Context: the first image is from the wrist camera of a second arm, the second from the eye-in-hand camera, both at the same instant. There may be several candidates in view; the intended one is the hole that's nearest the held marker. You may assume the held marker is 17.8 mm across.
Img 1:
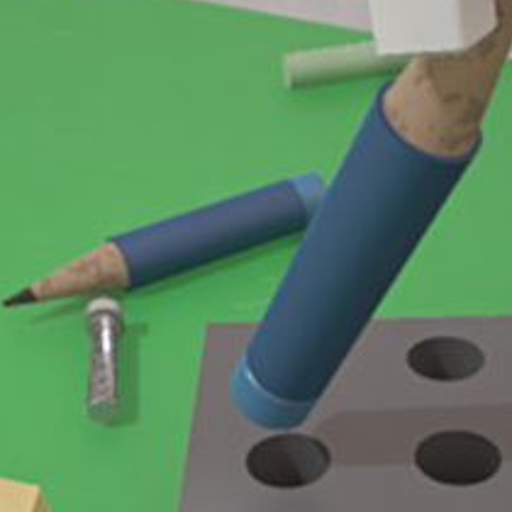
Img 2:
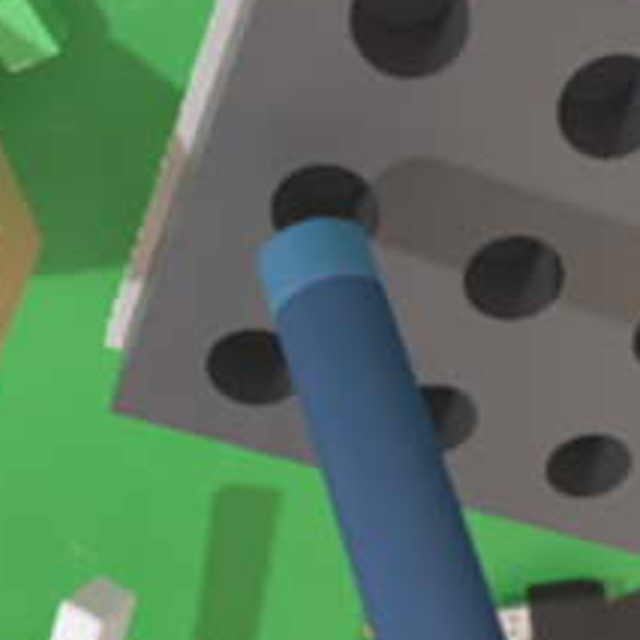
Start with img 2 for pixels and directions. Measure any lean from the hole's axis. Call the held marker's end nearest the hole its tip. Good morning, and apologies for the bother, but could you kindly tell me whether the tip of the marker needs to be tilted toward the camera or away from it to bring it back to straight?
Away
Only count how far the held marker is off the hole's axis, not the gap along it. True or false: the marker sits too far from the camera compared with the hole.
False
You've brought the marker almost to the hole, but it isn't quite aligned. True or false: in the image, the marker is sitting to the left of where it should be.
True
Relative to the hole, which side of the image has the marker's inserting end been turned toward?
Left
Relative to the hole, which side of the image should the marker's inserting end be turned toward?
Right
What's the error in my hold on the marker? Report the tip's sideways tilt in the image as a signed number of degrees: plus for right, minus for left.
-16°
